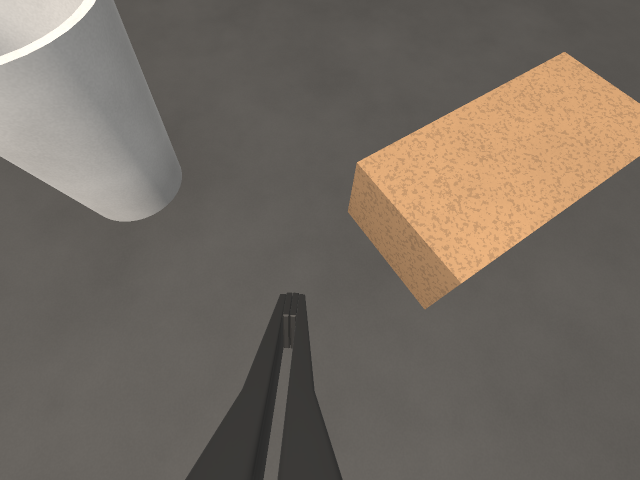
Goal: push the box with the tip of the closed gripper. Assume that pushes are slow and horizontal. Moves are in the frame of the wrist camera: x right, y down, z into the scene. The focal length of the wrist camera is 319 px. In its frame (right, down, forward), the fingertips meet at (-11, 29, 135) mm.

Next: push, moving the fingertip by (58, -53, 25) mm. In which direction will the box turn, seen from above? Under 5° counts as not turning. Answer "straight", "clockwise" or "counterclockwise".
clockwise

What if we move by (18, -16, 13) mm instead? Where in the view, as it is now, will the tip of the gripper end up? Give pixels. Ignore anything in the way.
(334, 267)
